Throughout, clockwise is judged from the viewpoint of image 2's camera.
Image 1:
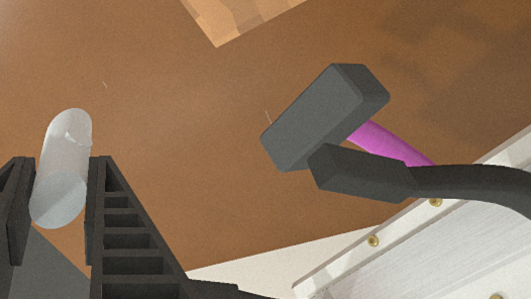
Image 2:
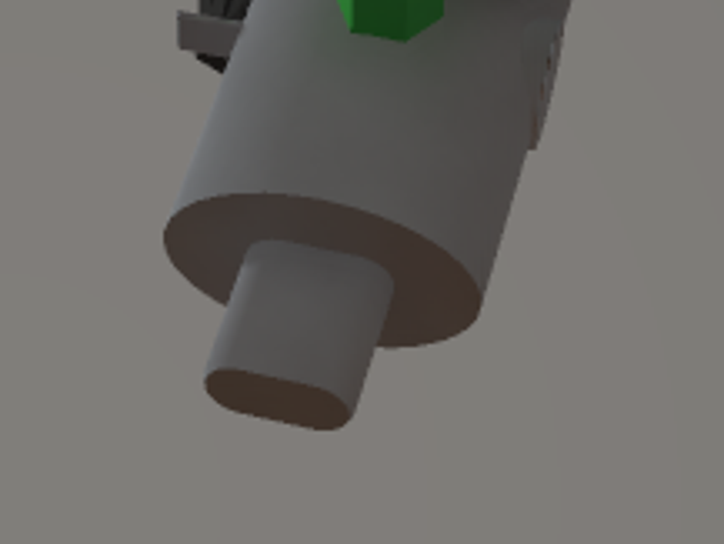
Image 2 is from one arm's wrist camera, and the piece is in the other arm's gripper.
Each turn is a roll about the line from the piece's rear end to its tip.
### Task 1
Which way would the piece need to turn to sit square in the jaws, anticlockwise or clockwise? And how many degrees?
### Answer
31.2 degrees clockwise
